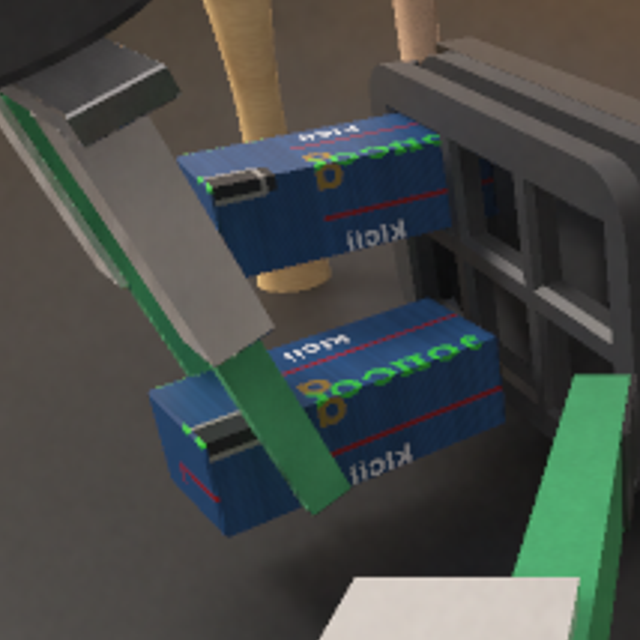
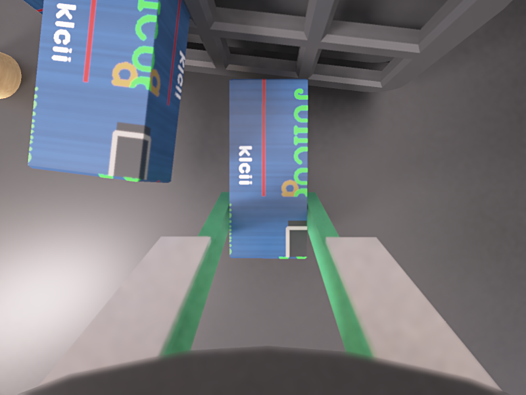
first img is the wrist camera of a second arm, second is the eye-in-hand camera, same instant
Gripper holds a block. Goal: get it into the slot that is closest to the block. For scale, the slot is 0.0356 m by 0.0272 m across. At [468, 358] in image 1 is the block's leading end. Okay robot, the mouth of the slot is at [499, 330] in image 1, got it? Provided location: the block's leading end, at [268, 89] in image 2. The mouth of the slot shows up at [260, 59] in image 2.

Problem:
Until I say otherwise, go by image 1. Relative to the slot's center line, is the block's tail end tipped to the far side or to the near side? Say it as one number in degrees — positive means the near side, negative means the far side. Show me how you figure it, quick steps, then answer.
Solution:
If it were straight, the block would be seen about 70° from end-on
It's seen about 64° from end-on
Its tail end leans 70 - 64 = 6° to the near side, so its tip points to the far side
Answer: +6
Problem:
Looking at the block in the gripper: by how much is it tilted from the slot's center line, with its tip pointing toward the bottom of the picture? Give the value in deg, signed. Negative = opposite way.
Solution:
-3
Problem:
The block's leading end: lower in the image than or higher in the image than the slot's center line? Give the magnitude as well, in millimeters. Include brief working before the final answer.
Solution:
Tip at [468, 358], slot at [499, 330]
Gap along the axis ≈ 12.6 mm
Pushed straight in, it lands at [508, 345]
Its miss has a component of 16.9 px toward the bottom of the picture
Scale that way ≈ 3.52 px/mm
Offset = 16.9 / 3.52 = 4.8 mm
Answer: 4.8 mm lower
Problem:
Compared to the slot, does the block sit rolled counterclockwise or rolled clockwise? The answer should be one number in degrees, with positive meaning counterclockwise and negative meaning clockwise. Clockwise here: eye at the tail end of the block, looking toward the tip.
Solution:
-1
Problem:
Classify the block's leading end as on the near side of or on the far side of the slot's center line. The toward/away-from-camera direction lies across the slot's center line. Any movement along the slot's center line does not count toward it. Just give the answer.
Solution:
near side
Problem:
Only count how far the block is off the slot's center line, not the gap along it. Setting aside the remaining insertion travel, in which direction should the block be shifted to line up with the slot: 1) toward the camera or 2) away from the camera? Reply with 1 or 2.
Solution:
2
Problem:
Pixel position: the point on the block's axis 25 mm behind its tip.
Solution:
[388, 387]
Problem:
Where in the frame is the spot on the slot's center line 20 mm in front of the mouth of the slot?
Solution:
[435, 350]
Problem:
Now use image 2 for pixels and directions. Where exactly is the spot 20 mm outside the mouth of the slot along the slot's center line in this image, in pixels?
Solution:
[255, 101]
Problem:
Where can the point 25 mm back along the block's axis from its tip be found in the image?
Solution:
[268, 140]
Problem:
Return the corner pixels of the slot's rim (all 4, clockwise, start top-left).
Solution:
[218, 39], [300, 49], [295, 75], [228, 68]
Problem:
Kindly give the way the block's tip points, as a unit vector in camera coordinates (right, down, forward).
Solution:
[0.00, -1.00, -0.02]
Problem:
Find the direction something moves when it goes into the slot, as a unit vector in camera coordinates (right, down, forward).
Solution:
[0.12, -0.99, -0.03]
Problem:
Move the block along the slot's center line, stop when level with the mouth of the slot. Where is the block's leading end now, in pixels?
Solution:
[271, 63]
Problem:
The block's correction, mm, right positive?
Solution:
-5.5 mm
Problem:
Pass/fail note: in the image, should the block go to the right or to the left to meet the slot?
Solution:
To the left
